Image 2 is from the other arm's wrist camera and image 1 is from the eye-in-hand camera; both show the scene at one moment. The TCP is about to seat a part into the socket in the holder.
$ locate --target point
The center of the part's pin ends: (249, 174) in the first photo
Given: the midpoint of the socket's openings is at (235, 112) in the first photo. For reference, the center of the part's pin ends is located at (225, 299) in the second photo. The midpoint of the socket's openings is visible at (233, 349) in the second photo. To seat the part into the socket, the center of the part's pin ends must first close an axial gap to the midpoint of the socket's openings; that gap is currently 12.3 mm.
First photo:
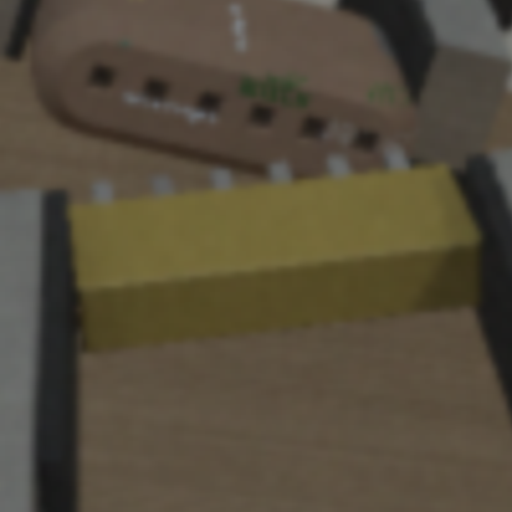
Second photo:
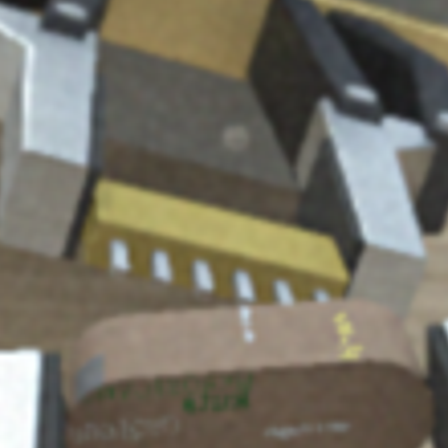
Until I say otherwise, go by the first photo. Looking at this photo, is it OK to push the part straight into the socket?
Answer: Not yet. Turn the part 20.3° clockwise, as seen from its back end. Then push it straight in.
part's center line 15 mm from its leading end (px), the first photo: (274, 263)
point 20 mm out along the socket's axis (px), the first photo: (257, 218)
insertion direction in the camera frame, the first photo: [-0.11, -0.31, 0.95]
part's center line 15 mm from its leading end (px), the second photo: (211, 246)
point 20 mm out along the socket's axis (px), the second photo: (220, 271)
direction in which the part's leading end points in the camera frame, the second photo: [0.11, 0.32, -0.94]
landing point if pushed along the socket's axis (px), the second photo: (233, 348)
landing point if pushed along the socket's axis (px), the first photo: (236, 111)
